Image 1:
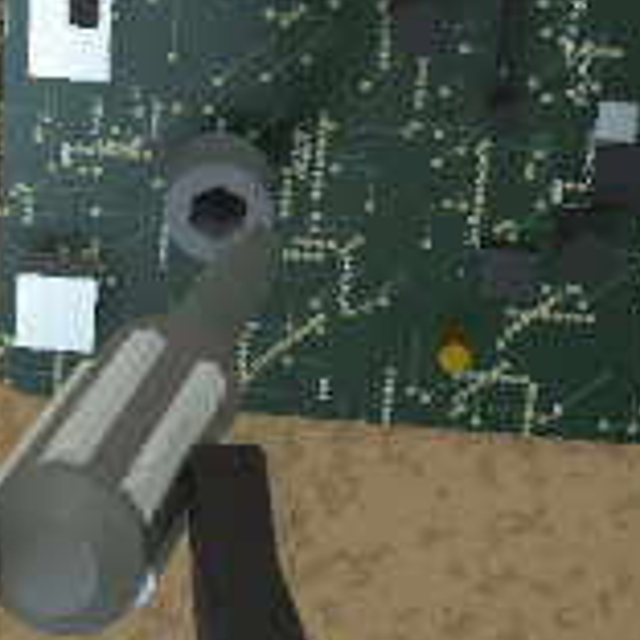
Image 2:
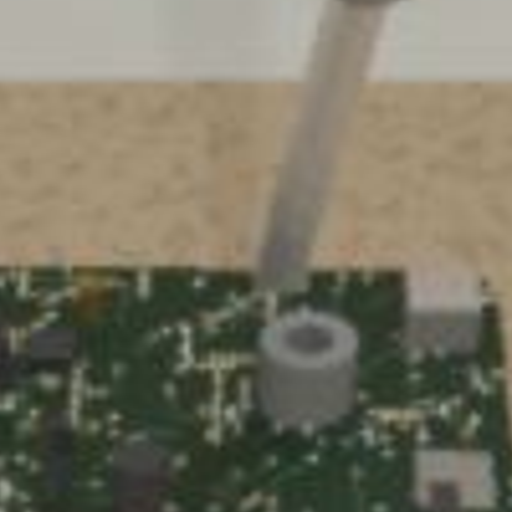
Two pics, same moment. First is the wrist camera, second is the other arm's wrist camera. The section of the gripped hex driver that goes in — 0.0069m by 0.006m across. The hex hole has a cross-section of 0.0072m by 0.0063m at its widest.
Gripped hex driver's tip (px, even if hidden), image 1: (256, 249)
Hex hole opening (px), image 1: (217, 213)
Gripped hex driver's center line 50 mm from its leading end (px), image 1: (156, 403)
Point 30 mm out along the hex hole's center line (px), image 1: (206, 335)
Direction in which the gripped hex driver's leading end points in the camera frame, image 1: [0.26, -0.24, 0.93]
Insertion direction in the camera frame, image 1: [0.11, -0.39, 0.91]
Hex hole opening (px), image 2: (308, 339)
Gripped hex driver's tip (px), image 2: (276, 278)
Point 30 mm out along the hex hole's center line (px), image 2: (324, 126)
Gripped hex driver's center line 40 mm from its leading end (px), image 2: (356, 3)
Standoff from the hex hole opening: 9.3 mm
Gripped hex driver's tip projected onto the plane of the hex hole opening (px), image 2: (272, 340)
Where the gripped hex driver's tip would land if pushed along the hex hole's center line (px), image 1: (258, 214)
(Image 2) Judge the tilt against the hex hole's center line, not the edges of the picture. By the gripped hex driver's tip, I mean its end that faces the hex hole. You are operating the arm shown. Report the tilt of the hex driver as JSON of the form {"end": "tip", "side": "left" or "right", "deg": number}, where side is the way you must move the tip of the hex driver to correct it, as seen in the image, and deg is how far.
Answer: {"end": "tip", "side": "right", "deg": 10}
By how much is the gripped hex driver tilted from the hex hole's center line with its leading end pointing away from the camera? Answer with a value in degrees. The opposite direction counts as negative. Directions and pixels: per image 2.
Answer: +8
